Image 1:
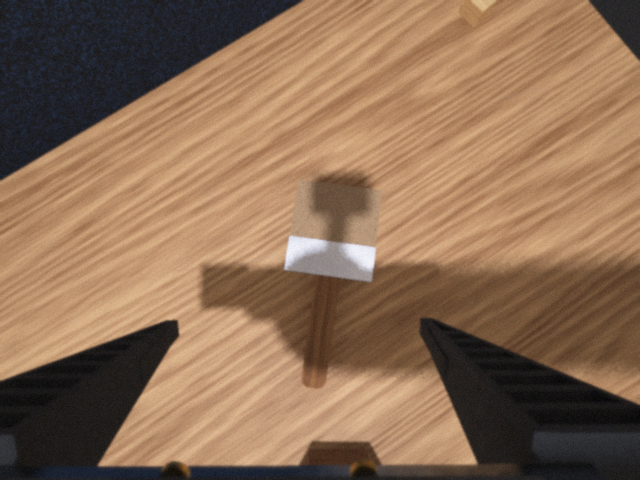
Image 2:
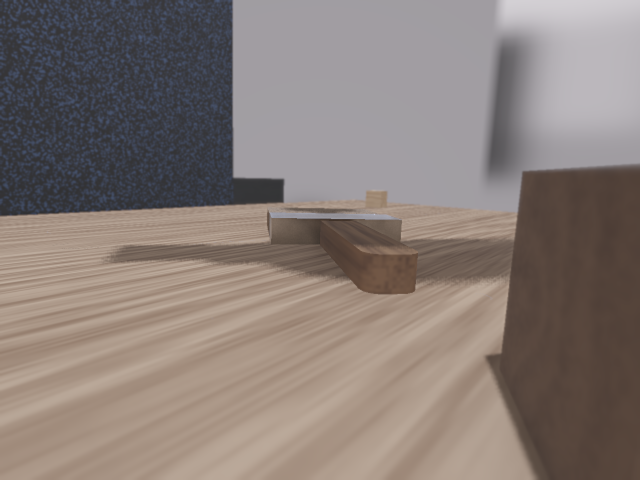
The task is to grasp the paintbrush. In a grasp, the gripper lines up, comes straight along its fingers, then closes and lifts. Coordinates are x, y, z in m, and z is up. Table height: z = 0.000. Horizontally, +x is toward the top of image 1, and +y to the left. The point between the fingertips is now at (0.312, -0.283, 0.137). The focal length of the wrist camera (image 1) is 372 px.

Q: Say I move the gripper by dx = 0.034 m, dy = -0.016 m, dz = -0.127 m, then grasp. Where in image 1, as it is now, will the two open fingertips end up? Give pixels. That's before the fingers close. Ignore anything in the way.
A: (267, 266) and (396, 264)

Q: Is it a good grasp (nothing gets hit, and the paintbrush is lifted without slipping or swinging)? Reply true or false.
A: true

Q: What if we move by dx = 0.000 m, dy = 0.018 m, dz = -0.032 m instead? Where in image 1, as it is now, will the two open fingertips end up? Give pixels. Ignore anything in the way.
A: (167, 321) and (366, 319)

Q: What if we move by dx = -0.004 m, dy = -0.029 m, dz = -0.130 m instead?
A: (283, 316) and (413, 315)
